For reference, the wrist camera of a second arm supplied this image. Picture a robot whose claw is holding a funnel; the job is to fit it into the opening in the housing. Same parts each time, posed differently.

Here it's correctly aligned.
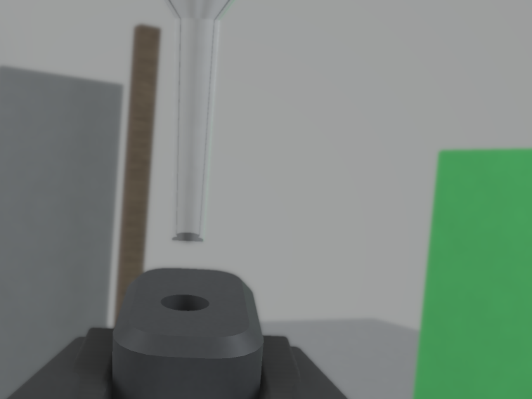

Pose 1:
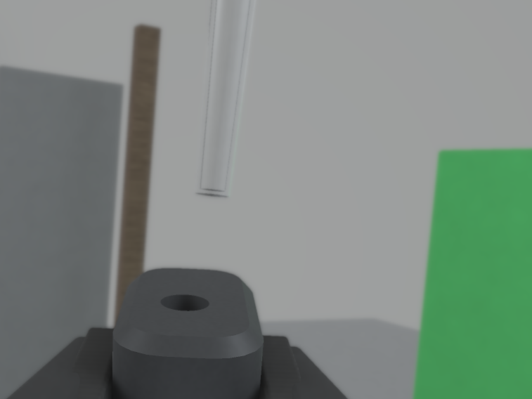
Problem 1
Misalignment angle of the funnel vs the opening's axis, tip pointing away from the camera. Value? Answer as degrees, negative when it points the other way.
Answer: -6

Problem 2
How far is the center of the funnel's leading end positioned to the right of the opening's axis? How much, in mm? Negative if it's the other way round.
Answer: 3.6

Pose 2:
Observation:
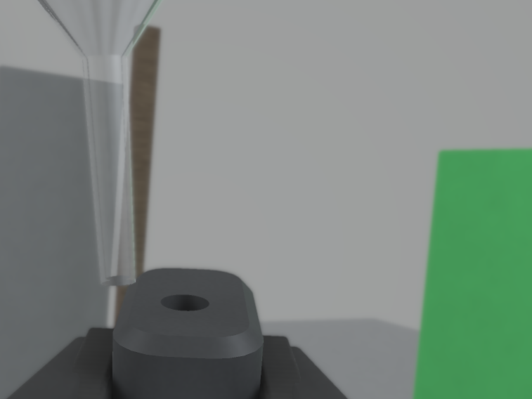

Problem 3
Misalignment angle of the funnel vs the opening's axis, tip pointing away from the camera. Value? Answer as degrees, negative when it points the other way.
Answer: -7

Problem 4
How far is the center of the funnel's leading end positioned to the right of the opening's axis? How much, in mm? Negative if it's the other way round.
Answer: -11.2

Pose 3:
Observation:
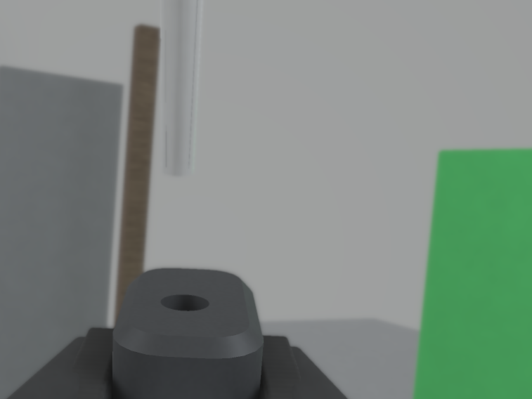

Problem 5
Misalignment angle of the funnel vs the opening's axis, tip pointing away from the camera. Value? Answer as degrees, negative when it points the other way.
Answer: 7

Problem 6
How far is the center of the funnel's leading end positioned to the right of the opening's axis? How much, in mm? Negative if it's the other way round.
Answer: -2.2

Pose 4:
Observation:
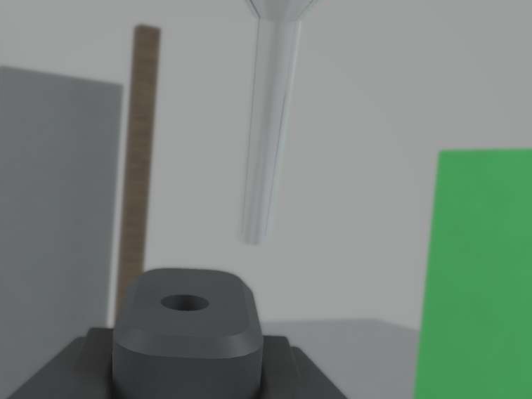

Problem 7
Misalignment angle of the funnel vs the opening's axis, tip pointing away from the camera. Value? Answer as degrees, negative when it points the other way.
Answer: 11

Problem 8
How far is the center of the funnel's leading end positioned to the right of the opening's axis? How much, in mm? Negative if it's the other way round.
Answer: 10.9

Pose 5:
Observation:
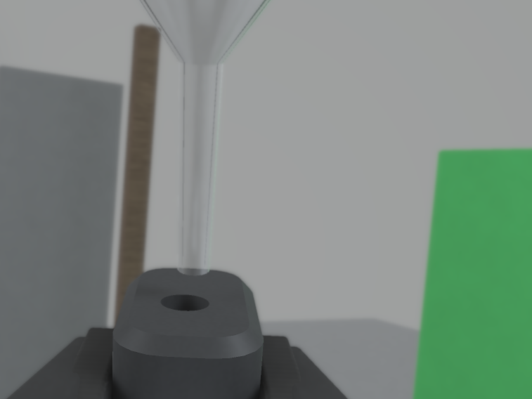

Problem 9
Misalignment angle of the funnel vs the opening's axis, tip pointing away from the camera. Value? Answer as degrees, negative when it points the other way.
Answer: 6

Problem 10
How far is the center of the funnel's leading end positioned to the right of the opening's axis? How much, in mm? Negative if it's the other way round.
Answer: 1.2

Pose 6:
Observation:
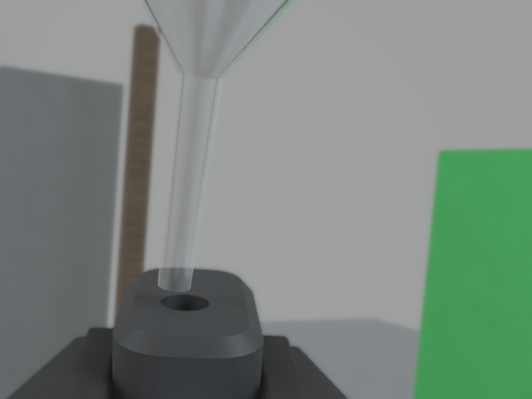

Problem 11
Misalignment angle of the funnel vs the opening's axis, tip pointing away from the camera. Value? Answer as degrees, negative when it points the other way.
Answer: 2

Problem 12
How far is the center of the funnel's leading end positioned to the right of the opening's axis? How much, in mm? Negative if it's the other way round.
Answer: -2.0

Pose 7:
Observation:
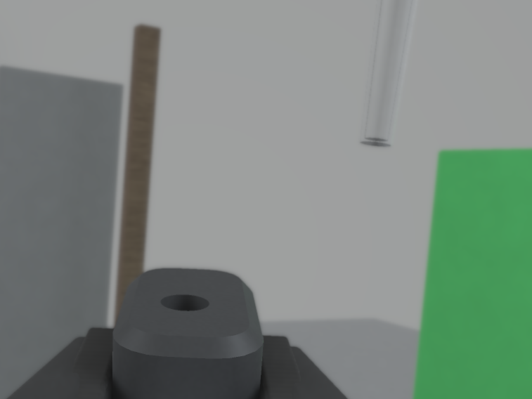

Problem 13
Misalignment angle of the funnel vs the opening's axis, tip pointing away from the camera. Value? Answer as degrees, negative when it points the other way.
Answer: 3

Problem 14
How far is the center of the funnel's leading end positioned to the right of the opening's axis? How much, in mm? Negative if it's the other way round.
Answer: 30.5
